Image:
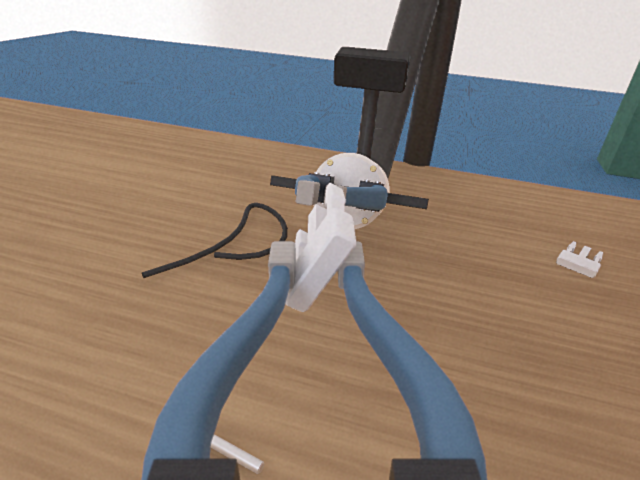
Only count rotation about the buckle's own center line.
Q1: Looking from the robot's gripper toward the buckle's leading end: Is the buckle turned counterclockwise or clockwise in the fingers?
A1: Clockwise
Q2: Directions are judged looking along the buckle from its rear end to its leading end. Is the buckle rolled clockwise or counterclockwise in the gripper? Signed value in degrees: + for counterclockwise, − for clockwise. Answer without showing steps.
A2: -30.2
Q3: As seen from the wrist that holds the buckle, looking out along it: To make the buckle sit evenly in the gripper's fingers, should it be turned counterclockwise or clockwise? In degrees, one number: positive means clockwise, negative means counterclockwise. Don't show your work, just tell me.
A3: -30.2
